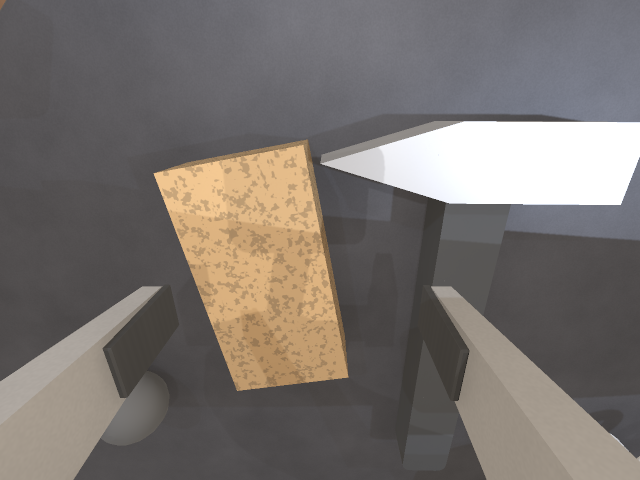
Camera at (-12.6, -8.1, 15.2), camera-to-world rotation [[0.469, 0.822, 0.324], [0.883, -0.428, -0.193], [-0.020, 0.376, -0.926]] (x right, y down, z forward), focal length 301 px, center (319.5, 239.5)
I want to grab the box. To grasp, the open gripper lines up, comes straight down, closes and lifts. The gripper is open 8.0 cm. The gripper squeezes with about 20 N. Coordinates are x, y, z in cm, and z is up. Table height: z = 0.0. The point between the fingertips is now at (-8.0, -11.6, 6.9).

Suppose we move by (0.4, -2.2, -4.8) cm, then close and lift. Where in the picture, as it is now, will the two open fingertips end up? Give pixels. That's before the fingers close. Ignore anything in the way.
(190, 273) and (352, 272)

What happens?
It's held firmly, and lifts cleanly.
